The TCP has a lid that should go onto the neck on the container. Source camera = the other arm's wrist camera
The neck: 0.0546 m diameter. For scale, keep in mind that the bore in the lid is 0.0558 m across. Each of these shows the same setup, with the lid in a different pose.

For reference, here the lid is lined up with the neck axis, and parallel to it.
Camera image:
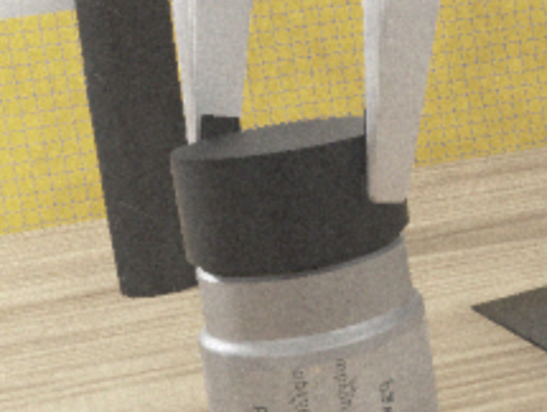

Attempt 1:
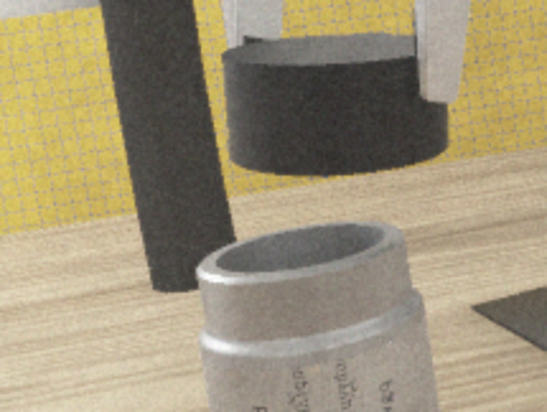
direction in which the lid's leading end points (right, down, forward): [0.03, 0.98, 0.19]

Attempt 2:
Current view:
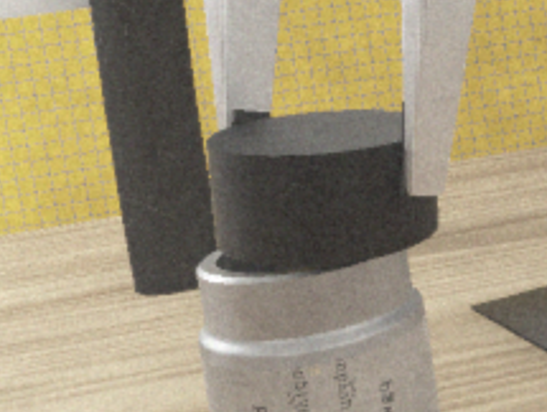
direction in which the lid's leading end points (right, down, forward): [0.06, 0.98, 0.17]

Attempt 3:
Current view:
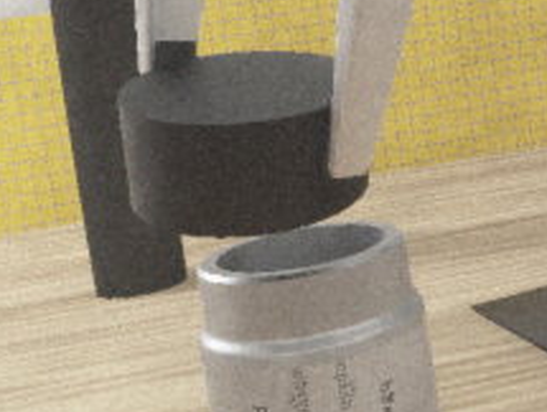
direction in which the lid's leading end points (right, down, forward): [0.02, 0.95, 0.32]

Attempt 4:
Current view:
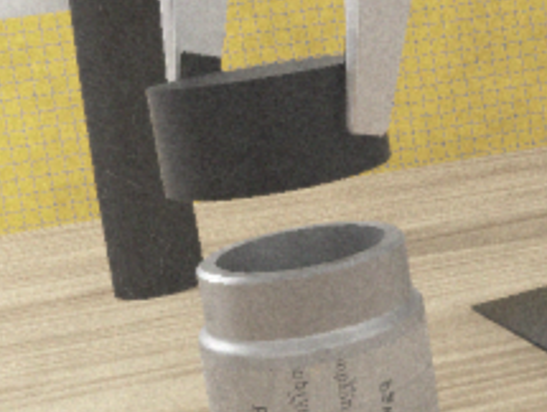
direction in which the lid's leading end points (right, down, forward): [0.14, 0.98, 0.11]

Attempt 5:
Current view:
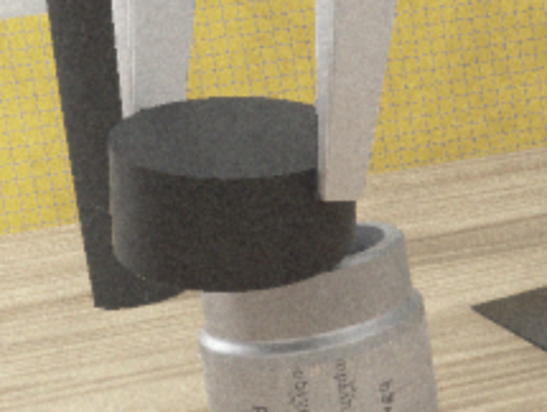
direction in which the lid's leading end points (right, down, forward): [-0.06, 0.95, 0.30]

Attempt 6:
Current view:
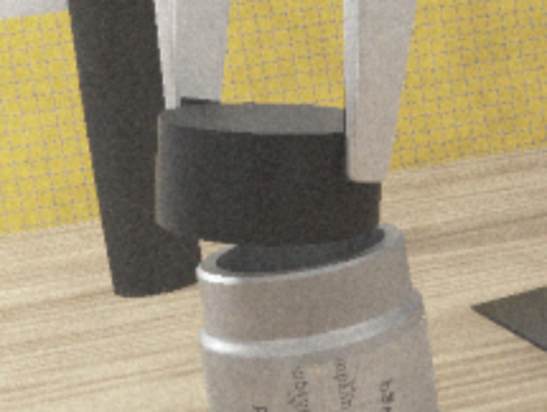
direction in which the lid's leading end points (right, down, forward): [-0.05, 0.99, 0.12]

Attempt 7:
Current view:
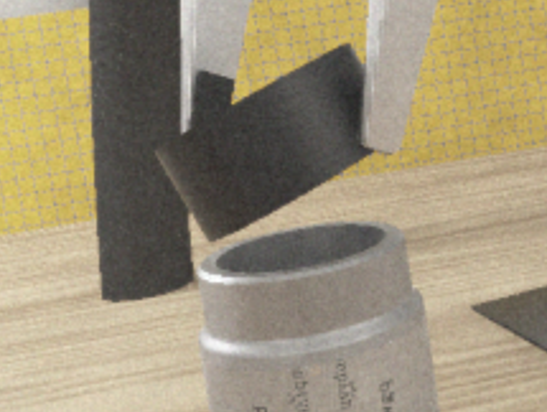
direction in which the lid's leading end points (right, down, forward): [0.49, 0.87, 0.08]
